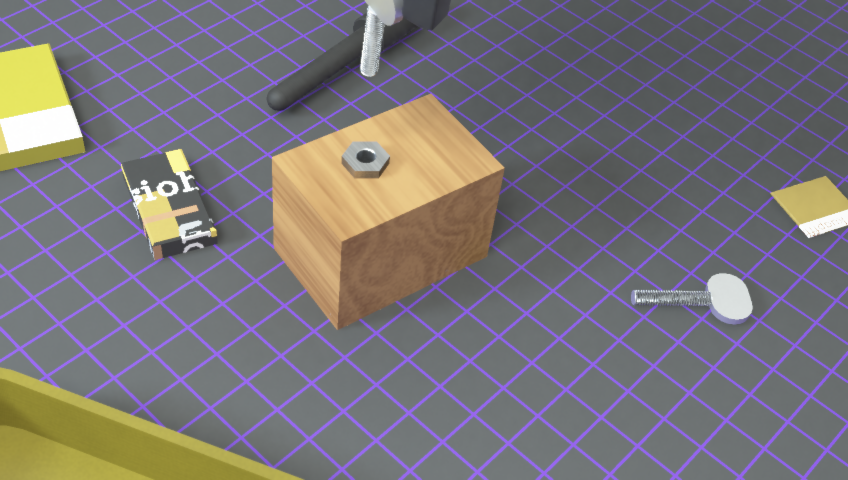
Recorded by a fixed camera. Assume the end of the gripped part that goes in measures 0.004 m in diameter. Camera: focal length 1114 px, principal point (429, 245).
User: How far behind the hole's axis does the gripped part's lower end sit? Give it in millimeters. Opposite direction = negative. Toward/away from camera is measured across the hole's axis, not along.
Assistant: 3.2
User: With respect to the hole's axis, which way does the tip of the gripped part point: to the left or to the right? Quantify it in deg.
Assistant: left, 3°
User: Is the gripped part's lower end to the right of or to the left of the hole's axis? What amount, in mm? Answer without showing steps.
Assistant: left, 0.6 mm
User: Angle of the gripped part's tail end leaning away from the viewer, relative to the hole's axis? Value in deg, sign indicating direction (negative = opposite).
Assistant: -11
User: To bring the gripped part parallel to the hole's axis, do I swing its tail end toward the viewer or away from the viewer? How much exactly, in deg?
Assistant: away, 11°
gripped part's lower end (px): (369, 70)
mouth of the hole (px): (365, 155)
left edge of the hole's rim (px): (356, 155)
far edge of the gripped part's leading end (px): (369, 63)
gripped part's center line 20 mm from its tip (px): (377, 8)
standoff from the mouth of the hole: 23.3 mm
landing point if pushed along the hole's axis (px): (364, 146)
